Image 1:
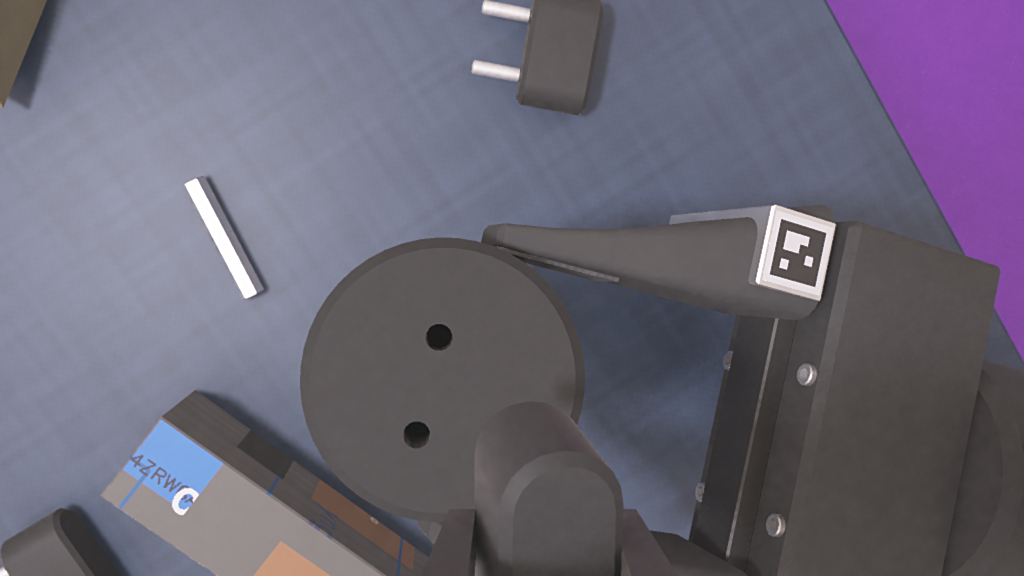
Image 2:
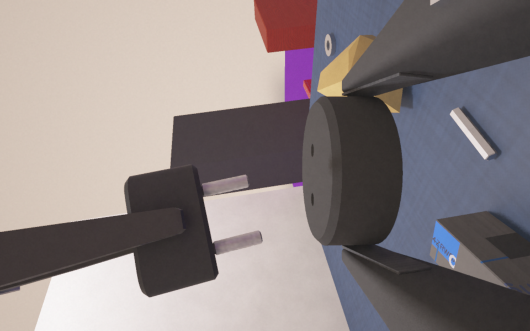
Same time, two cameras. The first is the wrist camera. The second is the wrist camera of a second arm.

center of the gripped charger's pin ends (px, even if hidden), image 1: (506, 477)
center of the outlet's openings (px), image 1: (427, 385)
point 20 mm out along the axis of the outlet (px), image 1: (426, 395)
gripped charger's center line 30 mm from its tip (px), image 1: (548, 567)
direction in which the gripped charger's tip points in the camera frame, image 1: [-0.19, -0.19, 0.96]
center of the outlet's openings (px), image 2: (312, 174)
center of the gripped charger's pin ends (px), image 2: (254, 208)
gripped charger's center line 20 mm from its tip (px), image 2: (193, 222)
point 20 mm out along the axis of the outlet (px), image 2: (260, 175)
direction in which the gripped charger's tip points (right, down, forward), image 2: [0.96, -0.20, 0.21]
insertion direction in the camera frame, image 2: [1.00, -0.01, 0.06]
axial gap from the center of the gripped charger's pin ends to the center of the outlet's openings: 0.0229 m
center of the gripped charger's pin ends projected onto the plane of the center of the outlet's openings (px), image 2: (322, 207)
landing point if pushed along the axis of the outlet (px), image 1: (497, 455)
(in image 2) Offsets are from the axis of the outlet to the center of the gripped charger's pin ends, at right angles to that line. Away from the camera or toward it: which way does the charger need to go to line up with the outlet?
away
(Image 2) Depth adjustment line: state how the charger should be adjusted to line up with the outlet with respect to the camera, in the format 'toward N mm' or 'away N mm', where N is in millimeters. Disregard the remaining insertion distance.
away 14.8 mm
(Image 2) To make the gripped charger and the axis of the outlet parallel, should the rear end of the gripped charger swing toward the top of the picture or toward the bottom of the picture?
up
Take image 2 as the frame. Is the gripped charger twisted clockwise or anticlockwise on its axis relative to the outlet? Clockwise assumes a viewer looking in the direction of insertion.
anticlockwise
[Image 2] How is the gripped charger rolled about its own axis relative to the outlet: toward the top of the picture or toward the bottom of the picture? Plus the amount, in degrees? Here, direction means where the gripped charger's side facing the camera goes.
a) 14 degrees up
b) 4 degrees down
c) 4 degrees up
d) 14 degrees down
a
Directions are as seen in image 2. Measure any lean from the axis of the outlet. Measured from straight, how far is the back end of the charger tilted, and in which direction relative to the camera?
8°, toward the camera
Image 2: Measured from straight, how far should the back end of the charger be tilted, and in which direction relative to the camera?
8°, away from the camera
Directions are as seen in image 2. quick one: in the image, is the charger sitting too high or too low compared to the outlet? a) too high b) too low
b
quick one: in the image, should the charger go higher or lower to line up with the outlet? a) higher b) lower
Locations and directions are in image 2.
a
